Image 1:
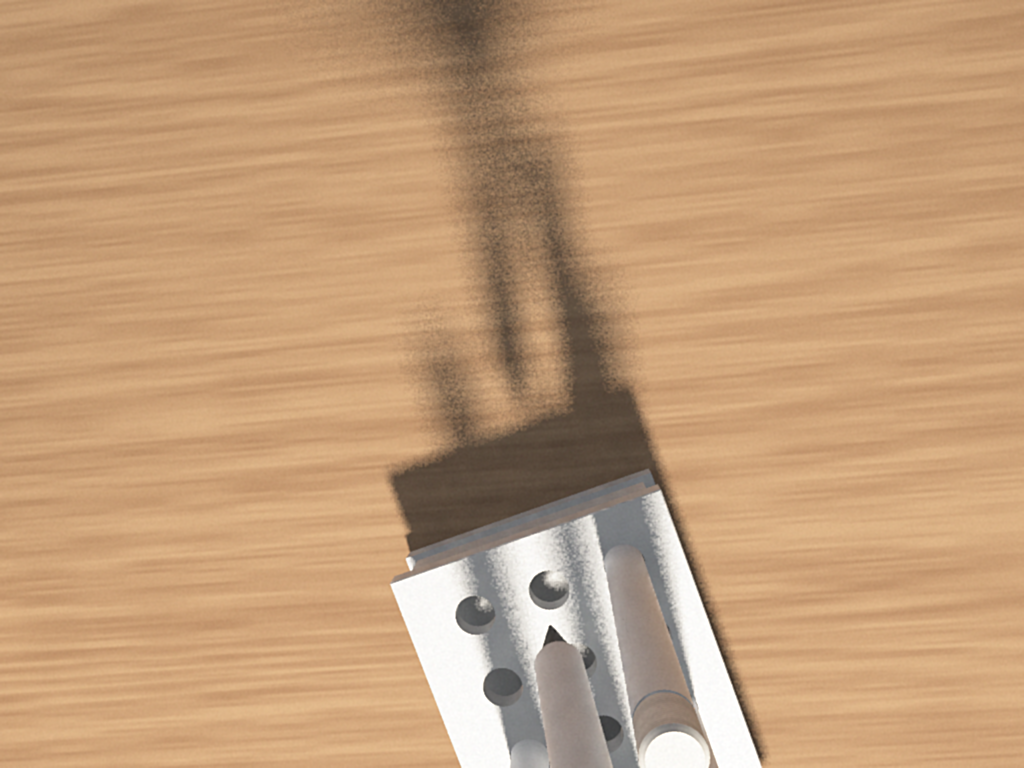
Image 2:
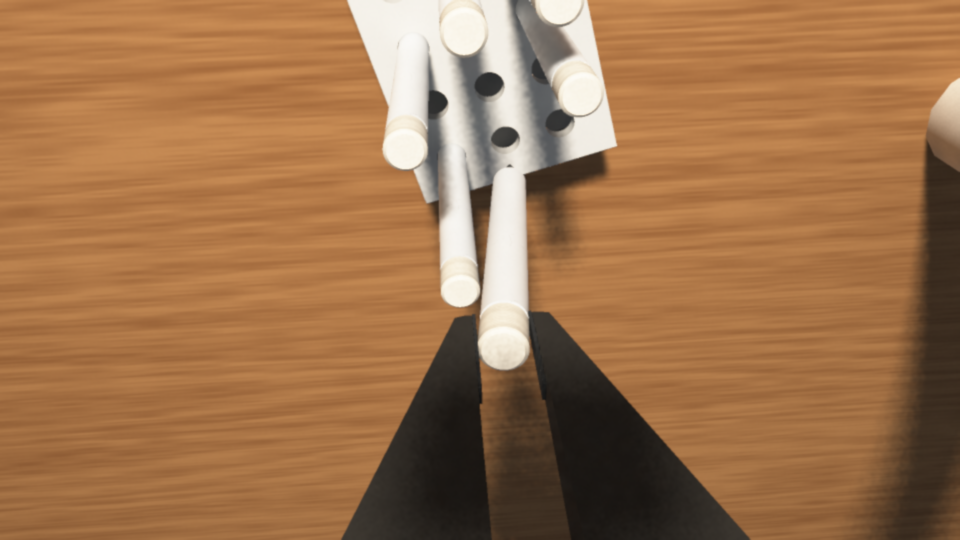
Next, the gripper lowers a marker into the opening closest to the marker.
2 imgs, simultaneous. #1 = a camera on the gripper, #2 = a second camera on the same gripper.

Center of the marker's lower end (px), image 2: [509, 165]
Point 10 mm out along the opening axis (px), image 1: [548, 602]
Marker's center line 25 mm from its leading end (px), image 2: [509, 188]
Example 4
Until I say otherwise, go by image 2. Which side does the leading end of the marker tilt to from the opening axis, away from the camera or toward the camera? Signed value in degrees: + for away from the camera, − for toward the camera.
6
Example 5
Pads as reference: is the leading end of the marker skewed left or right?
Right
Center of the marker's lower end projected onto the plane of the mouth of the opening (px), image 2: [503, 139]
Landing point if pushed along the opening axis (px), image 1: [551, 591]
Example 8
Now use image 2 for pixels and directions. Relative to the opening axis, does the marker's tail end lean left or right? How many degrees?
5° left
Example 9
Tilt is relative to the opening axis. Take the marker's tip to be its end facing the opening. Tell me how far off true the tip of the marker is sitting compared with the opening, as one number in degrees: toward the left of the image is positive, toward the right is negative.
-5°
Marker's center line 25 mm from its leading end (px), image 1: [561, 676]
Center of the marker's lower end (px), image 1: [550, 626]
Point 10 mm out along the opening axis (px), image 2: [507, 149]
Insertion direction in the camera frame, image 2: [-0.06, -0.54, 0.84]
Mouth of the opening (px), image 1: [549, 590]
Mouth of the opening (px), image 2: [505, 140]
